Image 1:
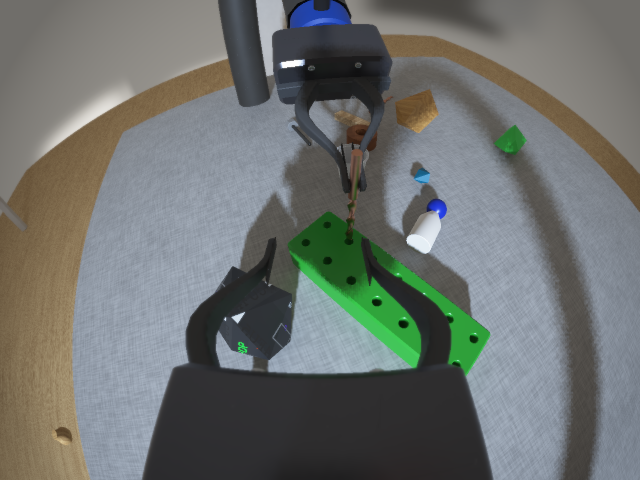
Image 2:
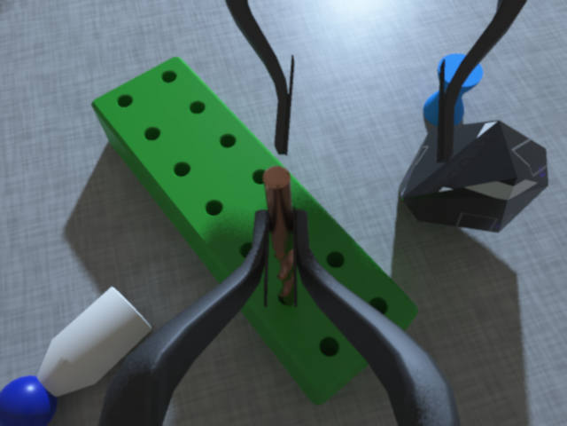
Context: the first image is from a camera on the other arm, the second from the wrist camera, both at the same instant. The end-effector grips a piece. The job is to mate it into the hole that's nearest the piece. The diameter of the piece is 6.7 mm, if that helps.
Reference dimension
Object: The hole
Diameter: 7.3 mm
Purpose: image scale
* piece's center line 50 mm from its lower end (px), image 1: (353, 194)
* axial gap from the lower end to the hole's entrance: 0.27 cm
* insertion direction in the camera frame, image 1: [0.06, 0.57, 0.82]
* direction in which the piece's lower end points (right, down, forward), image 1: [0.03, 0.56, 0.83]
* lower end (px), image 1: (348, 236)
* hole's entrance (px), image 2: (287, 295)
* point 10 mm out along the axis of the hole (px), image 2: (287, 286)
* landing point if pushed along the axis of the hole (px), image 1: (348, 238)
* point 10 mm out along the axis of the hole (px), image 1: (349, 233)
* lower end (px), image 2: (287, 299)
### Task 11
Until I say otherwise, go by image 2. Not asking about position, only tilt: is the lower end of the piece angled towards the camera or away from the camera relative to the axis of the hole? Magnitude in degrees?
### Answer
towards, 1 degree
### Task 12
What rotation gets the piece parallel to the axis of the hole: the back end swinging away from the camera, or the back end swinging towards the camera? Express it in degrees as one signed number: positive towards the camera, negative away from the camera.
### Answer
1
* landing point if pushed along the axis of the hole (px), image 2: (287, 301)
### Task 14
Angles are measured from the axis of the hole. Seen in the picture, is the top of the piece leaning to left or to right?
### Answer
left
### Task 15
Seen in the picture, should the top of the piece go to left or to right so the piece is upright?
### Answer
right
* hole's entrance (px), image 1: (348, 241)
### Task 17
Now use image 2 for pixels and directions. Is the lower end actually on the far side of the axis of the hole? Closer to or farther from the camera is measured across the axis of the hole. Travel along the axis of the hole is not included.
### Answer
no
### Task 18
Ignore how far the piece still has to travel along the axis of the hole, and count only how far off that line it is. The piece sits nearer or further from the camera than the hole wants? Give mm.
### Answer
Nearer, 2.3 mm.
